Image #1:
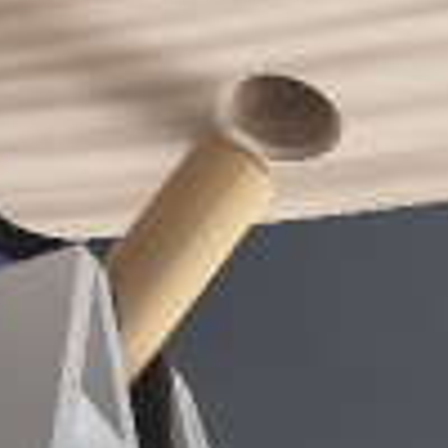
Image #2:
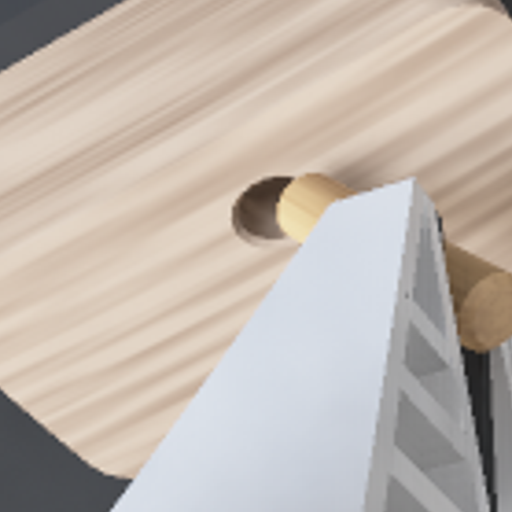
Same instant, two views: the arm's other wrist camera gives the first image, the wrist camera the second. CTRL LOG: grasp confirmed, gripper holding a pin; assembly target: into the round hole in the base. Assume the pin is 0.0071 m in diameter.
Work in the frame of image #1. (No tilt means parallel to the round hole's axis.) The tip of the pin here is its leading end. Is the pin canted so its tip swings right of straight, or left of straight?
Right

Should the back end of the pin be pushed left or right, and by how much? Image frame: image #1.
Right, 19°

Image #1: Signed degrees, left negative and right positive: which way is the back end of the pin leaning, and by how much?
-19°

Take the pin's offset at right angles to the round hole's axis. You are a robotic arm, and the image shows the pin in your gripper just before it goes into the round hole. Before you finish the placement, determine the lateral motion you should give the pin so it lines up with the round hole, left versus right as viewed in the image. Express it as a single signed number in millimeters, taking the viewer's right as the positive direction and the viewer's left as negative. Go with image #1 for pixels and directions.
+2.0 mm

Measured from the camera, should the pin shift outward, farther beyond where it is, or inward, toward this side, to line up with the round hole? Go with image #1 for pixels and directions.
Inward

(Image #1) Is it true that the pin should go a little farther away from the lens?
No

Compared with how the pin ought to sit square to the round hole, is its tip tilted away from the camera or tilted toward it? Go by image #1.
Toward it

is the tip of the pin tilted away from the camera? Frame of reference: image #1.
no
